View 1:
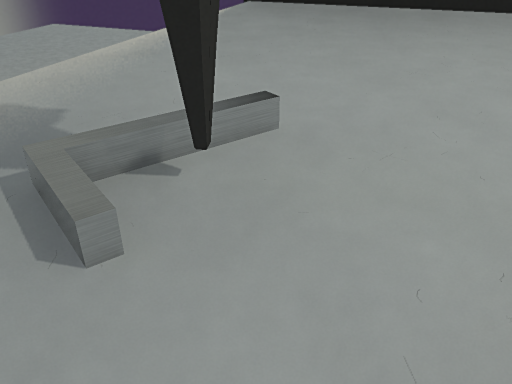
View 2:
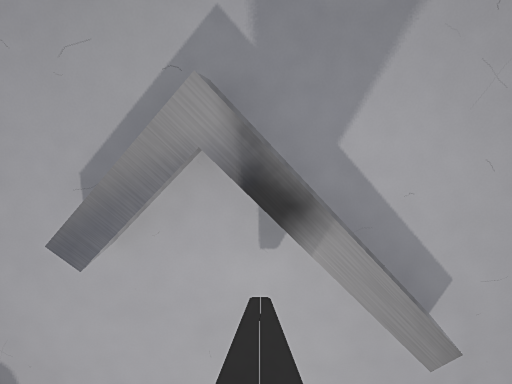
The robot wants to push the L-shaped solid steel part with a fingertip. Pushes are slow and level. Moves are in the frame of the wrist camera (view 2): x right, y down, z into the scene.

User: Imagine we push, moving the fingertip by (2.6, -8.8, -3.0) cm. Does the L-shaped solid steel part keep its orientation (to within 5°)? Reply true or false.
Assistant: false

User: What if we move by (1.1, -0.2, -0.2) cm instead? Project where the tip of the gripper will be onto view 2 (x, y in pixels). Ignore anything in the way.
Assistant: (283, 300)

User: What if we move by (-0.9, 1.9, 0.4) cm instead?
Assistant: (240, 338)

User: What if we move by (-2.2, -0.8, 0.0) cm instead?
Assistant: (212, 284)

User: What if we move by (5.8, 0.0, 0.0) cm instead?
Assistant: (387, 302)

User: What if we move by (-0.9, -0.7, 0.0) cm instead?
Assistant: (239, 287)
